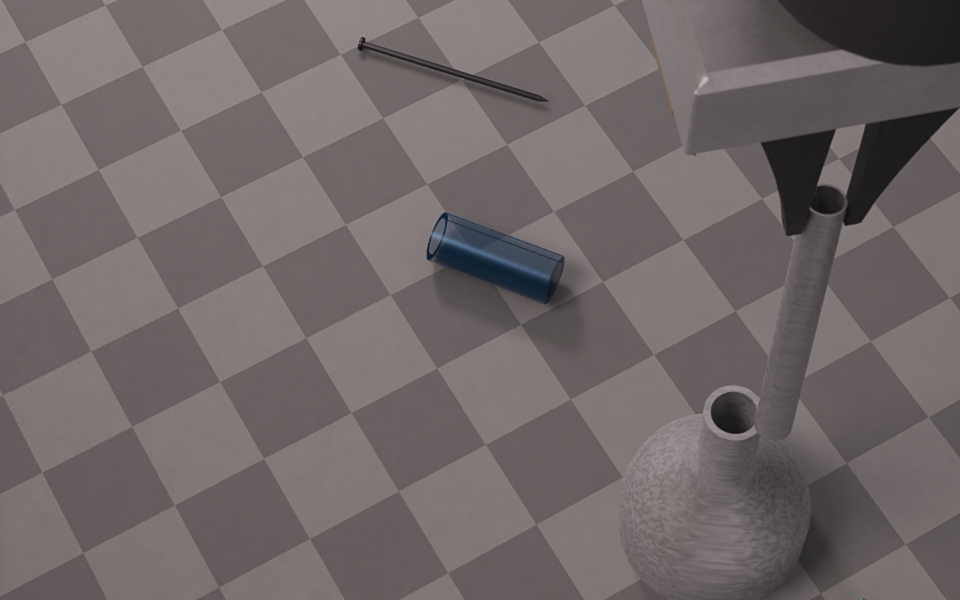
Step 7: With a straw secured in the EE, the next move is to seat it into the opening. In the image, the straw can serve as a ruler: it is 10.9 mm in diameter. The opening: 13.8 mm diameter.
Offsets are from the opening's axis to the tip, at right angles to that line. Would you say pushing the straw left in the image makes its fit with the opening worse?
No

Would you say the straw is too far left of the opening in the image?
No

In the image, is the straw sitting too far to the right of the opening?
Yes

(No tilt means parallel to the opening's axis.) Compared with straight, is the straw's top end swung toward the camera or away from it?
The top end is swung away from the camera.

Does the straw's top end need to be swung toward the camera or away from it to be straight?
The top end needs to be swung toward the camera.

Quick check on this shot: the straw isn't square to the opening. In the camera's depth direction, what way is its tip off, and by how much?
Toward the camera, 10°

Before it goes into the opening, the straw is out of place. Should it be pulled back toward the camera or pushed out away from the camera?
Pushed out

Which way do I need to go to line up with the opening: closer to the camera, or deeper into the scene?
Deeper into the scene.
